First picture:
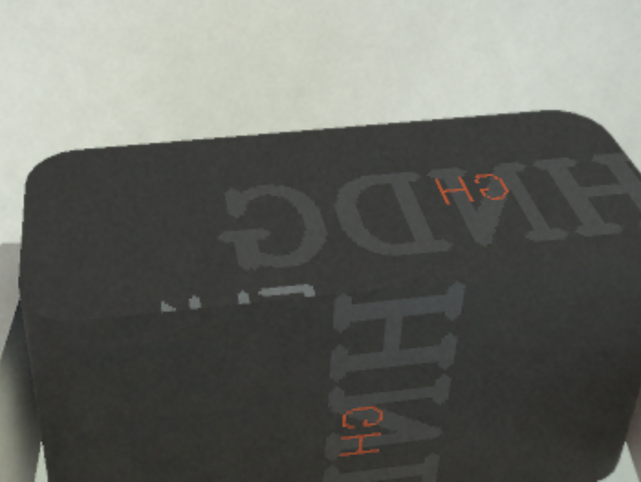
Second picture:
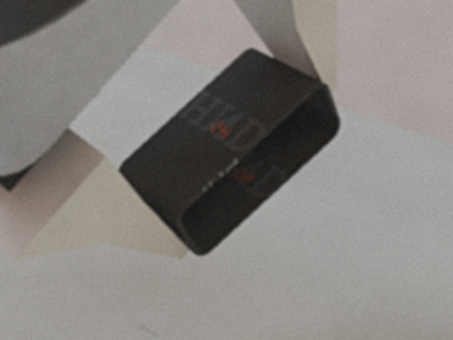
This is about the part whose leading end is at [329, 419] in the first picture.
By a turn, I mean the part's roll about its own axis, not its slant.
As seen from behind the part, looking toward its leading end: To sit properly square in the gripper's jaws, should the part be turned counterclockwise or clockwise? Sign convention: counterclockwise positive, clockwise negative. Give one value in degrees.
-8.2
